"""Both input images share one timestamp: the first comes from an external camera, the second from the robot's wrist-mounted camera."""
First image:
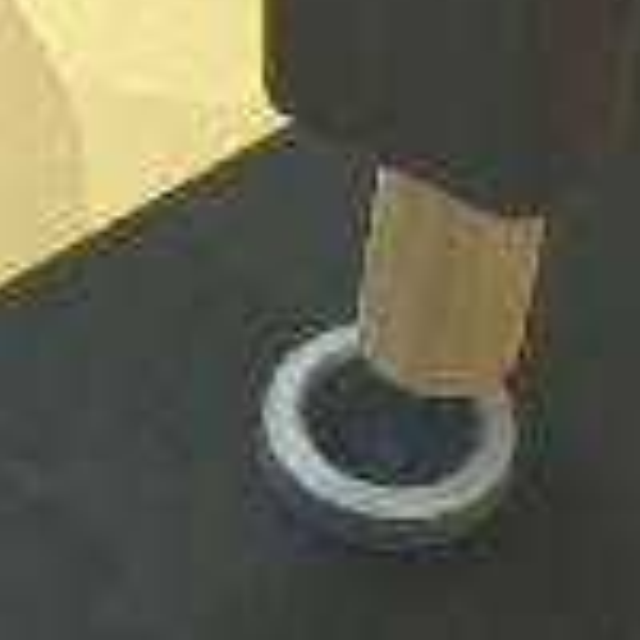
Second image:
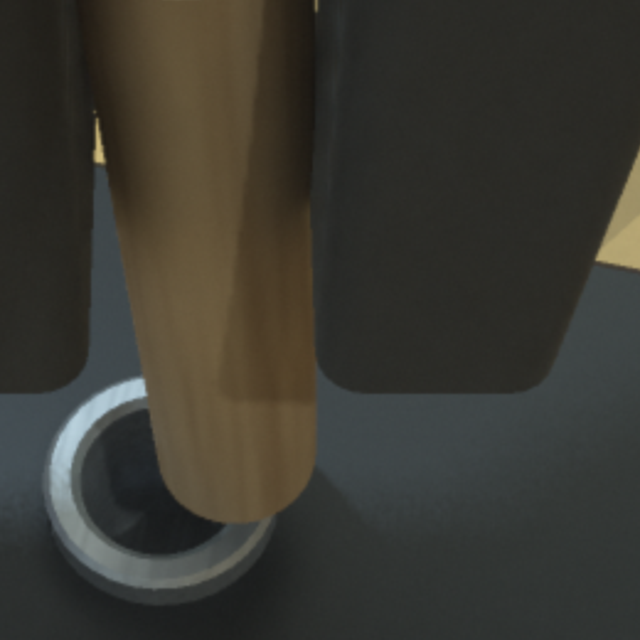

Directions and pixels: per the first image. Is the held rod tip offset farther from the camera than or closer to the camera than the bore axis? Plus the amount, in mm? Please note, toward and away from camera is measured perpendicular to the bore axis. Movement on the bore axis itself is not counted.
farther, 3.9 mm
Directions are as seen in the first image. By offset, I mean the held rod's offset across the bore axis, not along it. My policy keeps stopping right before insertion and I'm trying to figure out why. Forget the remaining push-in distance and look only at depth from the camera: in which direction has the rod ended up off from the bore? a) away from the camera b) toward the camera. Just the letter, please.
a
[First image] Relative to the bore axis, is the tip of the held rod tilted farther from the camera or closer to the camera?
farther
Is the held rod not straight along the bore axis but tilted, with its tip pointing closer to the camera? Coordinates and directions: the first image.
no
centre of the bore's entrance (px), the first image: (392,413)
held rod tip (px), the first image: (438,331)
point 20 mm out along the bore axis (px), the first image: (444,146)
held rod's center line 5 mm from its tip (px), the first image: (449,269)
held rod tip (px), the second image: (236,450)
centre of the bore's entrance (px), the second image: (160,476)
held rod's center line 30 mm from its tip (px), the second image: (207,126)
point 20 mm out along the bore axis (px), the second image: (145,292)
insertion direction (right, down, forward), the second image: [0.02, 0.35, 0.94]
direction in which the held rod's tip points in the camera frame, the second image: [0.06, 0.34, 0.94]
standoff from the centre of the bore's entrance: 2.5 mm
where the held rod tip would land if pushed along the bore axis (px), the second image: (236,469)
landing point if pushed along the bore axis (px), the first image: (432,362)
